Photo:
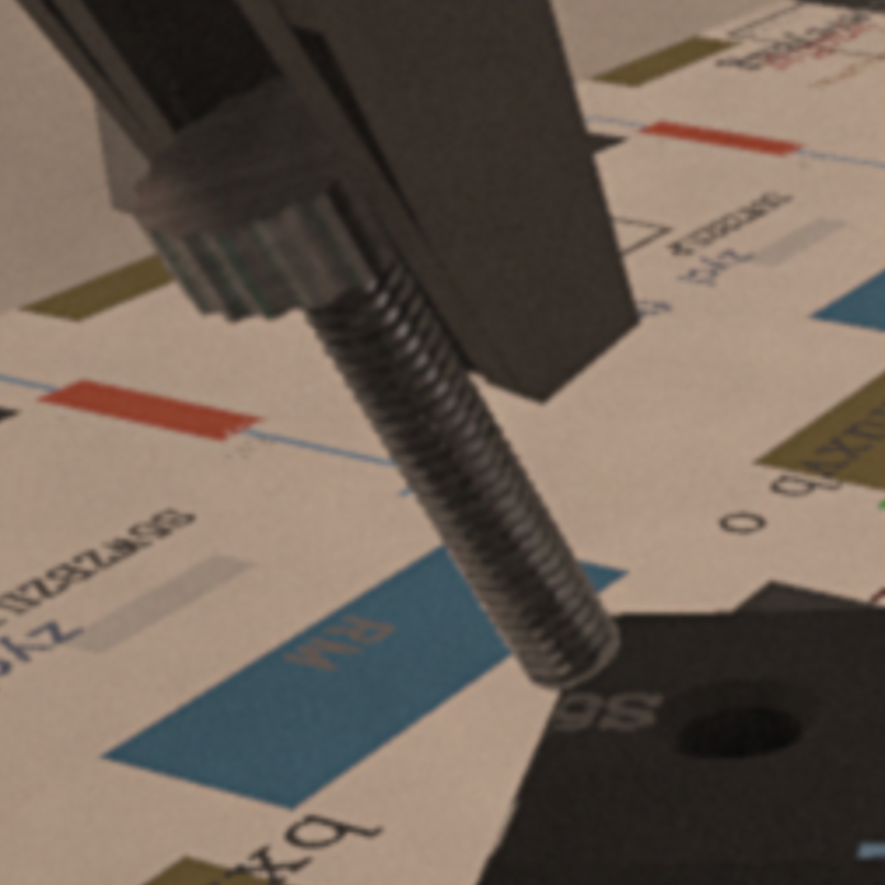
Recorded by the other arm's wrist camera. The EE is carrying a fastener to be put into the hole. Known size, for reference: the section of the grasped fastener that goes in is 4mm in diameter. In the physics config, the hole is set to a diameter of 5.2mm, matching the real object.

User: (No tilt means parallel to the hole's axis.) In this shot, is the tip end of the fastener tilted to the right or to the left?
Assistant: It's tilted to the right.

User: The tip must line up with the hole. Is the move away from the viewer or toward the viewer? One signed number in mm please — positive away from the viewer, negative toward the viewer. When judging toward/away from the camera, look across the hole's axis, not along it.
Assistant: 1.9

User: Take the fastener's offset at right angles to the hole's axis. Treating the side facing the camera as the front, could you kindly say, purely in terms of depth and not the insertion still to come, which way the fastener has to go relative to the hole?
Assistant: Toward the back

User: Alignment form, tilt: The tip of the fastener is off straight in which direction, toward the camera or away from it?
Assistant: The tip is off straight by 13° away from the camera.
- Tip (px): (574, 656)
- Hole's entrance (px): (737, 717)
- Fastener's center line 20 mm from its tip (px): (318, 229)
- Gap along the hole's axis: 4.5 mm
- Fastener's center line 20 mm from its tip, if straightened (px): (496, 139)
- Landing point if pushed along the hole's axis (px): (589, 758)
